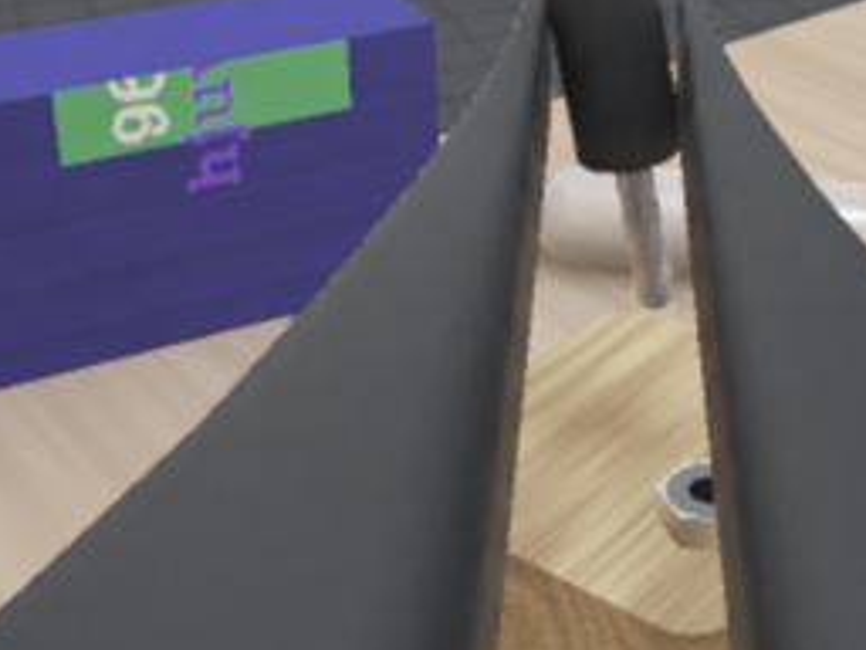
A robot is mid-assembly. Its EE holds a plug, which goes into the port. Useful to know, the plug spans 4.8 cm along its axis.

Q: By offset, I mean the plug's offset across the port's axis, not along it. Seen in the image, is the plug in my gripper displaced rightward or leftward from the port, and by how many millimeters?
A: Leftward, 6 mm

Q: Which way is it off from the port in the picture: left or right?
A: Left

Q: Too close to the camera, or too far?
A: Too far.

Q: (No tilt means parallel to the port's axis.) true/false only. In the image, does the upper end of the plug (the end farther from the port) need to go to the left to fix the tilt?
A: false

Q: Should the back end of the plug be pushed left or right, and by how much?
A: Right, 9°
